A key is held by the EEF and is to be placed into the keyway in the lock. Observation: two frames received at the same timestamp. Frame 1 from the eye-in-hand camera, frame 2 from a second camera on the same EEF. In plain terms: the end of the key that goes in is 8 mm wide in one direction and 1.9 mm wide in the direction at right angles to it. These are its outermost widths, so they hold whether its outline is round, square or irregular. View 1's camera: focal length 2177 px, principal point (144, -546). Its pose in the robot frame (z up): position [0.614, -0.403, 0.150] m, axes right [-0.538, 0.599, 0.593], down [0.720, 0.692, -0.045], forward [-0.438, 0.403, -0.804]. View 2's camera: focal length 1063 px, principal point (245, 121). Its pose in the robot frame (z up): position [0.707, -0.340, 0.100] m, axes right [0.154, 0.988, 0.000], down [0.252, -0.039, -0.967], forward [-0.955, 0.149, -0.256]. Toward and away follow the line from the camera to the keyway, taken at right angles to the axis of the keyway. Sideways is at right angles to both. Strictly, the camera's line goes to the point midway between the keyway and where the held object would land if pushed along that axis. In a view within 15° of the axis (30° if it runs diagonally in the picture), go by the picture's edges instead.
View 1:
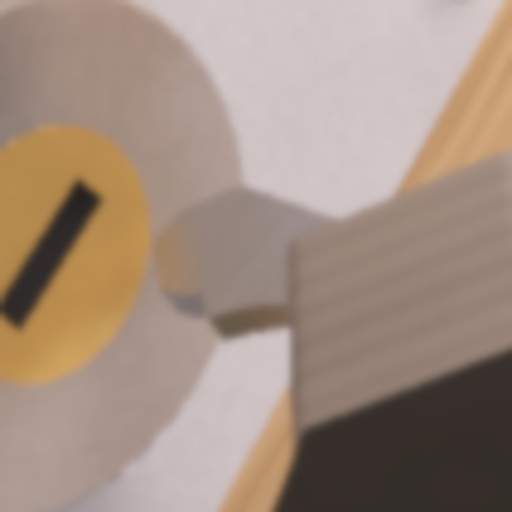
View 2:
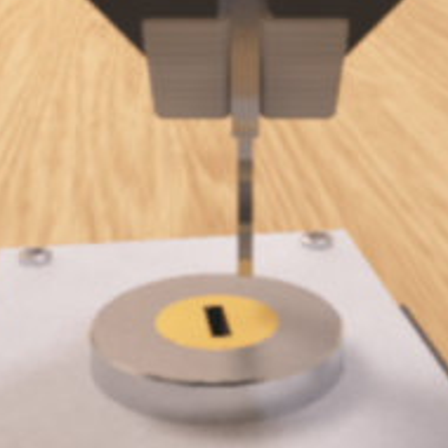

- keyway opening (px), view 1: (49, 253)
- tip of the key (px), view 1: (173, 239)
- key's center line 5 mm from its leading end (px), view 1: (229, 261)
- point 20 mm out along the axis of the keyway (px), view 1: (278, 356)
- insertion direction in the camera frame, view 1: [-0.59, 0.05, 0.80]
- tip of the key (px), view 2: (245, 273)
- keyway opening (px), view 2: (217, 321)
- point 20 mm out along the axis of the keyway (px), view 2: (216, 153)
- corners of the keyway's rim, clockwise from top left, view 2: (202, 306), (222, 305), (232, 337), (211, 338)
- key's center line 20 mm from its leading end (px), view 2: (245, 109)
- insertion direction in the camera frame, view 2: [0.00, 0.97, 0.26]
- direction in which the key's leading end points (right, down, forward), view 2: [0.00, 0.97, 0.26]
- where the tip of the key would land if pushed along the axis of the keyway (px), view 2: (245, 302)
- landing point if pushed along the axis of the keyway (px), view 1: (133, 222)
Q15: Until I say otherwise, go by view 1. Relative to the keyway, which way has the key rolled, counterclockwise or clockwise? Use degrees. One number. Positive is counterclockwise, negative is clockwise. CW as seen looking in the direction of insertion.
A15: -9
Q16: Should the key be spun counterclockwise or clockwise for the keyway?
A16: Counterclockwise
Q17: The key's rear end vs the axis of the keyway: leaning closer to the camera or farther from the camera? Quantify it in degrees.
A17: 0 deg
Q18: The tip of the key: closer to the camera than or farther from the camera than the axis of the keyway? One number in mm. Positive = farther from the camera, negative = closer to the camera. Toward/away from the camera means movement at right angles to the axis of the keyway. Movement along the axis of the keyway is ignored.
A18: 4.9
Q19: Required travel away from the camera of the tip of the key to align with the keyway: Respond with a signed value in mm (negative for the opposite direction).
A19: -4.9
